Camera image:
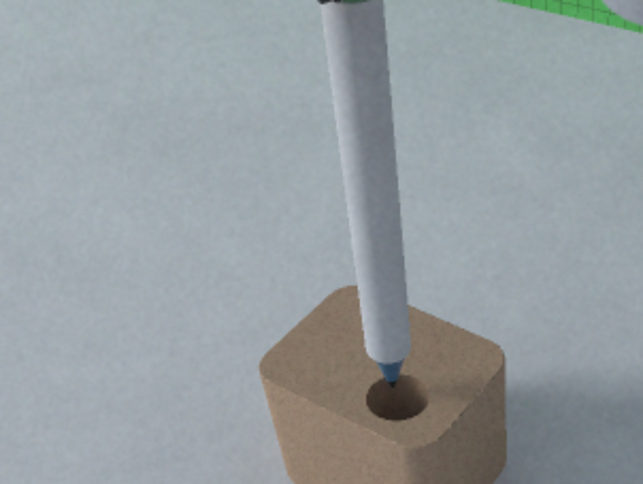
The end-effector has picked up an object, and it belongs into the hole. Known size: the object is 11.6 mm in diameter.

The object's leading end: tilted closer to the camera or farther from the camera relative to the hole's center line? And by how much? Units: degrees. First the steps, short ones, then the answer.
If it were straight, the object would be seen about 45° from end-on
It's seen about 42° from end-on
Its rear end leans 45 - 42 = 3° closer to the camera, so its leading end points farther from the camera
So: Farther, 3 degrees
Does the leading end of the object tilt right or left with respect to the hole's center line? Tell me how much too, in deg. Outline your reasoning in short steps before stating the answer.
Leading end at (392, 386)
50 mm back along its center line: (377, 241)
If it were straight, that would be at (372, 235)
The difference has a component of 4.3 px right
At about 4.35 px/mm, that's 4.3 / 4.35 = 1.0 mm
Its rear end leans asin(1.0 / 50) = 1° that way, so its leading end points left
So: Left, 1 degree
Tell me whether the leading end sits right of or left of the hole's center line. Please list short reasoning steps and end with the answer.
Leading end at (392, 386), hole at (397, 397)
Gap along the axis ≈ 2.1 mm
Pushed straight in, it lands at (393, 392)
Its miss has a component of 3.7 px left
Scale that way ≈ 3.71 px/mm
Offset = 3.7 / 3.71 = 1.0 mm
So: Left
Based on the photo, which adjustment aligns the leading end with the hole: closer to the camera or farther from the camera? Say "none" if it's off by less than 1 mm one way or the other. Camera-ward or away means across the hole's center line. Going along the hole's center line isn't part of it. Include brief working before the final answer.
Leading end at (392, 386), hole at (397, 397)
Gap along the axis ≈ 2.1 mm
Pushed straight in, it lands at (393, 392)
Its miss has a component of 5.7 px farther from the camera
Scale that way ≈ 2.67 px/mm
Offset = 5.7 / 2.67 = 2.1 mm
So: Closer
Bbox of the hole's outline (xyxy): [365, 374, 429, 420]
